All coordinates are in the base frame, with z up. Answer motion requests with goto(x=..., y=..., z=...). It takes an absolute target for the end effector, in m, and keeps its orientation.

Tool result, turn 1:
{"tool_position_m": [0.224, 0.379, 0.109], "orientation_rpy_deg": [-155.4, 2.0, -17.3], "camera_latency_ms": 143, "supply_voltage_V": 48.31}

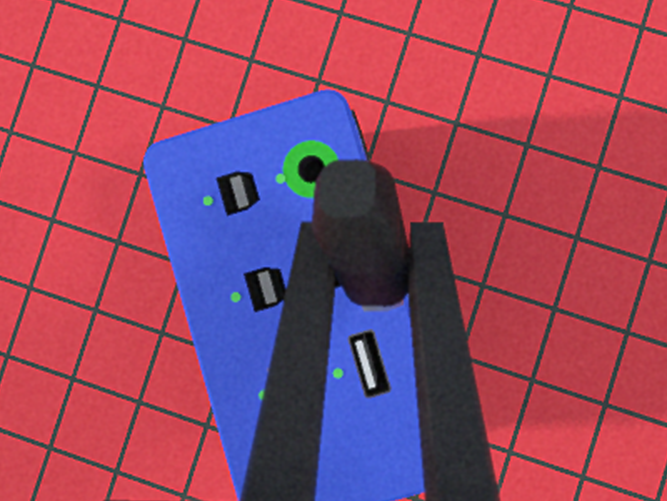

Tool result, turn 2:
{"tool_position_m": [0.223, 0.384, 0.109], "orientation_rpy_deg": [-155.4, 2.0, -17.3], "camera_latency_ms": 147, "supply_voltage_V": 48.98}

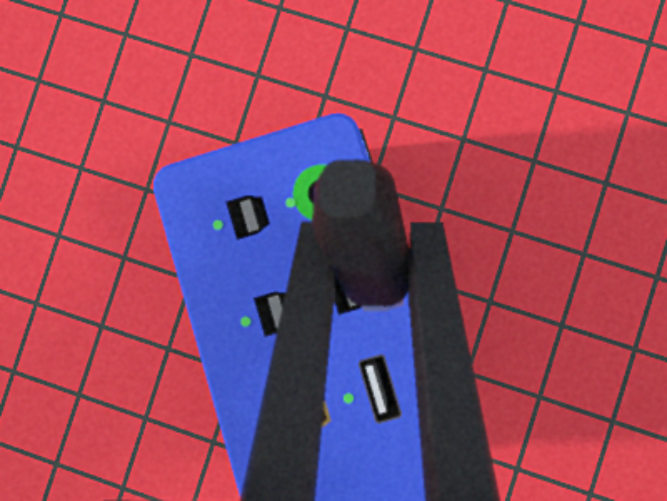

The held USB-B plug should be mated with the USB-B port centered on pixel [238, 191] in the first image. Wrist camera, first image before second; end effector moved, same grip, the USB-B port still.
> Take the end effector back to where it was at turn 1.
goto(x=0.224, y=0.379, z=0.109)
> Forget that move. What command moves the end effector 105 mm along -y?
goto(x=0.223, y=0.279, z=0.109)
